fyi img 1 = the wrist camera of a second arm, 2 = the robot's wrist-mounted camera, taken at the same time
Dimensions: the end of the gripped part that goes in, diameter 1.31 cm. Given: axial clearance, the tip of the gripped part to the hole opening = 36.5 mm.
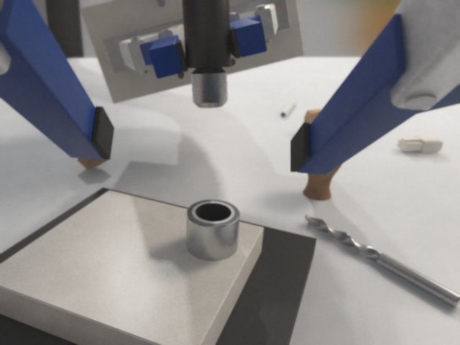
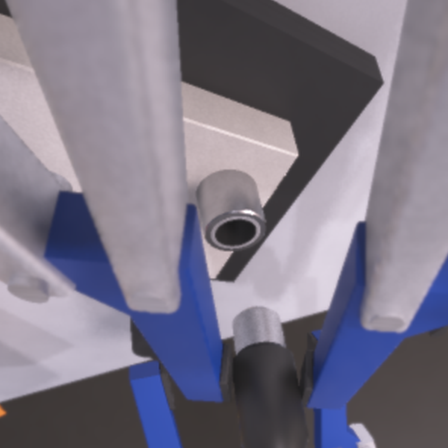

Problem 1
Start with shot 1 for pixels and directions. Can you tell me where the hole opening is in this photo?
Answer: (213, 211)

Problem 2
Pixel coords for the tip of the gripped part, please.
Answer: (210, 106)

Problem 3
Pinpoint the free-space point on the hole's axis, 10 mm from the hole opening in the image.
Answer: (214, 188)

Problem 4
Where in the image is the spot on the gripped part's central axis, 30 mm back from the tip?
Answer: (206, 20)

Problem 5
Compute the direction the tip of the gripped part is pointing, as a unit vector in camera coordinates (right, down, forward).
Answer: [0.03, 0.96, 0.28]

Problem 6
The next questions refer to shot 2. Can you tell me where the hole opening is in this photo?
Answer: (235, 233)

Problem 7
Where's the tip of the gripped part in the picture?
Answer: (255, 316)

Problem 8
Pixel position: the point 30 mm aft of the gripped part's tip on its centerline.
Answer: (271, 418)

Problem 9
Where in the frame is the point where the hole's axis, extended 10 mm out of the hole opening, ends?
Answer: (242, 260)

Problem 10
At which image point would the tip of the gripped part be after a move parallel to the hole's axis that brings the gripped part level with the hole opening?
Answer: (229, 201)

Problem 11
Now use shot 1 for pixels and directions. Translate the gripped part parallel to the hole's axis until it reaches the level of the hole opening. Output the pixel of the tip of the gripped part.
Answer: (207, 193)

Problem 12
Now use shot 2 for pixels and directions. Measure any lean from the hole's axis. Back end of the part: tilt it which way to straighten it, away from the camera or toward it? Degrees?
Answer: Away from the camera, 9°

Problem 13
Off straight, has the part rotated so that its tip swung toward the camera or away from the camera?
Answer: Away from the camera

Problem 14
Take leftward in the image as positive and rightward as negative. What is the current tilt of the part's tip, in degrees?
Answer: -3°

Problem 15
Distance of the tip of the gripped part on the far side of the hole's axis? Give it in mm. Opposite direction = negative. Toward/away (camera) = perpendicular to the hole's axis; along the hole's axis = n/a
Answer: -14.8

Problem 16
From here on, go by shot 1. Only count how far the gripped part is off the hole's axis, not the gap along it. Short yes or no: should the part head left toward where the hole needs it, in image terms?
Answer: No

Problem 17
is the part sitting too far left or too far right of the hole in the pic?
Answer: too far left
